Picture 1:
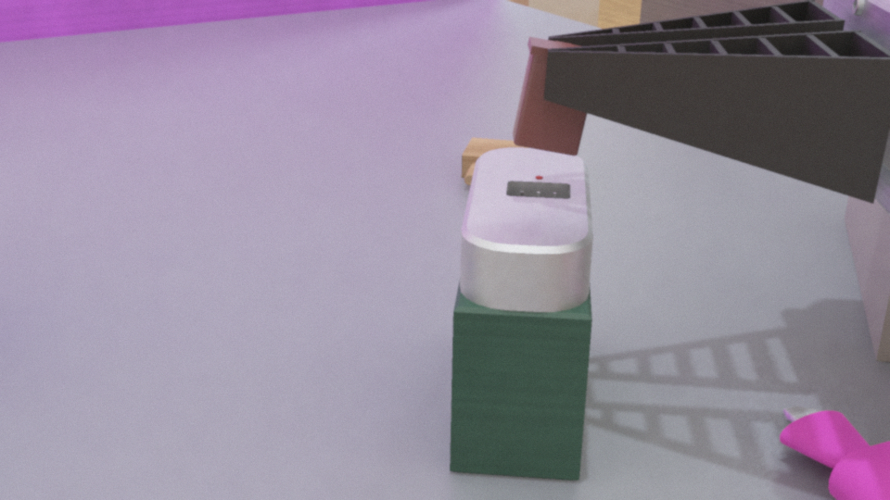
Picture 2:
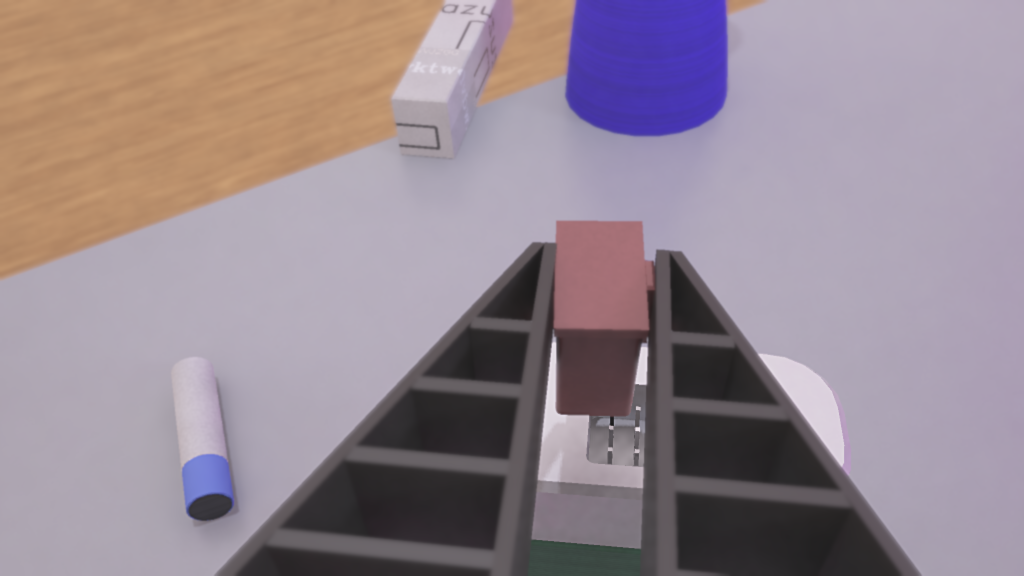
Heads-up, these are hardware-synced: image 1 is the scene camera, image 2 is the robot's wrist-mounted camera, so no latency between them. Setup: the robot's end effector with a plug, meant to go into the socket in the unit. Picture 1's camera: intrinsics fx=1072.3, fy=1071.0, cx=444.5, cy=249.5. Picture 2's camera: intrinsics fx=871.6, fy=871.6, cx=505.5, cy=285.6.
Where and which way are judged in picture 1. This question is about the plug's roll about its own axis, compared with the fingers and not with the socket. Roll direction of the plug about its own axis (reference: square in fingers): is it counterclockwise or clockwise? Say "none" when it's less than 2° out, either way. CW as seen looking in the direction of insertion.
counterclockwise

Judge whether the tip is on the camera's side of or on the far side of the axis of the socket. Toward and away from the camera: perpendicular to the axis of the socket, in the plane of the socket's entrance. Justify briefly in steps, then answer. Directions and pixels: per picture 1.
Picture 1: tip at (544, 144), socket at (538, 189)
Picture 2: tip at (592, 369), socket at (624, 422)
Let g be the gap along the axis, d the offset away from picture 1's camera, and s the offset to the right in picture 1
s ≈ 0.8 mm
In picture 1 it looks 10.9 mm out along the axis: 0.94 g + 0.35 d = 10.9
In picture 2 it looks -5.2 mm across the axis (right is positive): 1.0 d = -5.2
Solving: g = 13.5 mm, d = -5.2 mm
Answer: camera's side

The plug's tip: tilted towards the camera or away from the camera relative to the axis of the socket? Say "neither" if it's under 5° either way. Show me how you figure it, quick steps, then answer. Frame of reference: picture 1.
Tip at (544, 144)
10 mm back along its center line: (553, 105)
If it were straight, that would be at (546, 105)
The difference has a component of 0.5 px away from the camera
At about 1.14 px/mm, that's 0.5 / 1.14 = 0.4 mm
Its tail end leans asin(0.4 / 10) = 2° that way, so its tip points towards the camera
Answer: neither

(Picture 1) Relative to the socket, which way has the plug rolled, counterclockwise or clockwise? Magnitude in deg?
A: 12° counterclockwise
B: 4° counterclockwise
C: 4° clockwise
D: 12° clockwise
B

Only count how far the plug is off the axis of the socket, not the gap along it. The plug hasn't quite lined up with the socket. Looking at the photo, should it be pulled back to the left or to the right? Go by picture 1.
It should be pulled back to the left.

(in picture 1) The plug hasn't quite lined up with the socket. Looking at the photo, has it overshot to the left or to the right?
It has overshot to the right.

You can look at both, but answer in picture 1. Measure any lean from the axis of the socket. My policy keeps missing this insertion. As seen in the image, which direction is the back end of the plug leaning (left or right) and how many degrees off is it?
Right, 9 degrees

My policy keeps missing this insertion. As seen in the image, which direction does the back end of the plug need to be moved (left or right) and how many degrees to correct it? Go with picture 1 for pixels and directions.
Left, 9 degrees
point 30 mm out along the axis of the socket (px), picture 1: (544, 73)
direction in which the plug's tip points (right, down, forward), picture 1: [-0.18, 0.91, 0.37]
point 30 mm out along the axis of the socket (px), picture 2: (631, 289)
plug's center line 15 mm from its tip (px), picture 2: (596, 313)
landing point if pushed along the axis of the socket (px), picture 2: (591, 424)
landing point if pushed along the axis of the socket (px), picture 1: (541, 197)

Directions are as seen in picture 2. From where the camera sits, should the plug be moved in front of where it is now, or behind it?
behind

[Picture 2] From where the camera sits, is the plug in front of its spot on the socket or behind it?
in front
